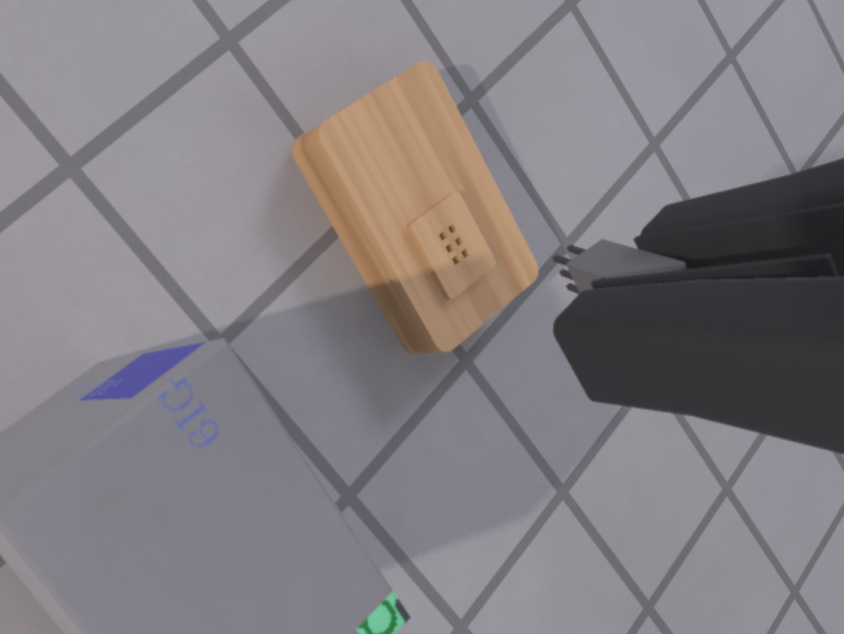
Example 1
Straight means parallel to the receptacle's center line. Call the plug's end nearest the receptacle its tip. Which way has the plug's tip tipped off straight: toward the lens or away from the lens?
Away from the lens, by 17°.

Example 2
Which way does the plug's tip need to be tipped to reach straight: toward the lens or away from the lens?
Toward the lens, by 17°.

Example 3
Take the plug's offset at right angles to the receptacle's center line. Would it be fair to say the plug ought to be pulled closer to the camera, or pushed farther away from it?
pushed

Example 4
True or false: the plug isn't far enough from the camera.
True

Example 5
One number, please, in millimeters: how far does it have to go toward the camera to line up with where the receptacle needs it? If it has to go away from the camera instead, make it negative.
-5 mm

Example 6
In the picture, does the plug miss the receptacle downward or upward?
It misses downward in the picture.

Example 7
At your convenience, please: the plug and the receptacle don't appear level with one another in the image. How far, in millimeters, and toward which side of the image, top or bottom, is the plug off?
Toward the bottom, 8 mm

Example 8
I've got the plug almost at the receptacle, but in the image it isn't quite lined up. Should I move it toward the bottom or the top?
top

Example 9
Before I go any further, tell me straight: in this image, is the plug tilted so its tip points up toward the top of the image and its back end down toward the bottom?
Yes

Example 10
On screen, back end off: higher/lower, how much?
Lower, 16°
